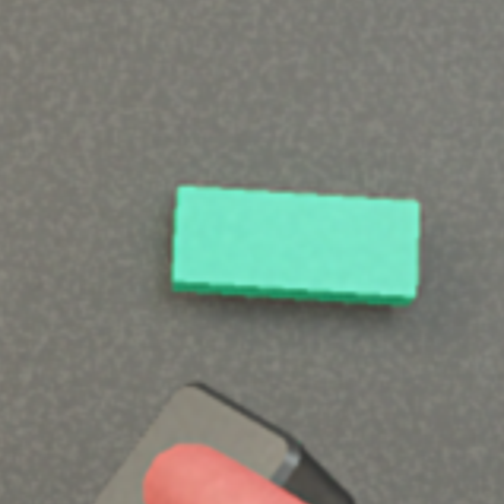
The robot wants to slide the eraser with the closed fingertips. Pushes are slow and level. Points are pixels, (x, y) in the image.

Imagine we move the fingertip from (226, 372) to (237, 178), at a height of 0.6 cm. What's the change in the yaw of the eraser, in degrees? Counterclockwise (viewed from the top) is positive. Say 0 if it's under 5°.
-54

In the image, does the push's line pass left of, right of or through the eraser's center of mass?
Left of it

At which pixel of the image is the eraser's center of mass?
(294, 246)
